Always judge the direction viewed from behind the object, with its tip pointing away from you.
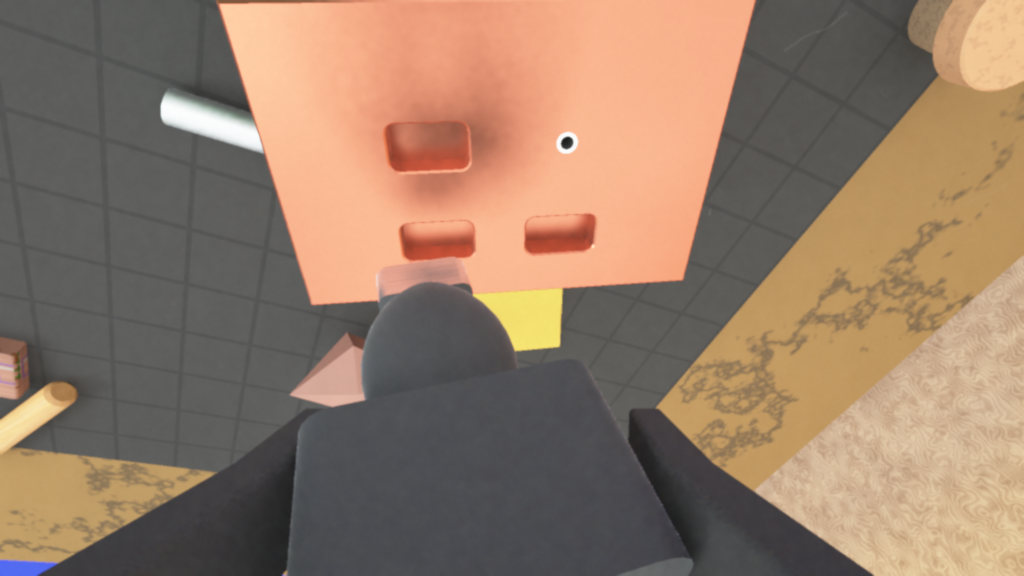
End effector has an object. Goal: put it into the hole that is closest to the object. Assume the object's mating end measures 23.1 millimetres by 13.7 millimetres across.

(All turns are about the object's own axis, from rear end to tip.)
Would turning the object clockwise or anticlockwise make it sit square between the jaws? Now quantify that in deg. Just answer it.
1 degree anticlockwise
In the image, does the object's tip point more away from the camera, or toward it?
Away
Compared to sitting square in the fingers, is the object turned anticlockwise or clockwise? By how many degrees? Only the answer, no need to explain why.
1 degree clockwise
